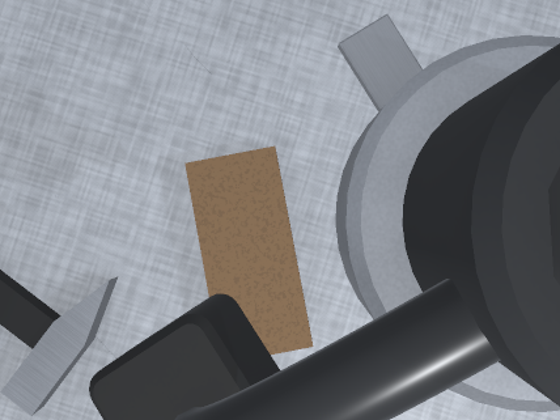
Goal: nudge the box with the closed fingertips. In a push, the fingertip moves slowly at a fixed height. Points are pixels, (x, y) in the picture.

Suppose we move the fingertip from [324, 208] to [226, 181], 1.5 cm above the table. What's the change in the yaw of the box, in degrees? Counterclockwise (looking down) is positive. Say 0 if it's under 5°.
32

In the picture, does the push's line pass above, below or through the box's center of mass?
Above it

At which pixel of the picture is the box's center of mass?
[249, 253]

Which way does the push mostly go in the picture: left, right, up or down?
left
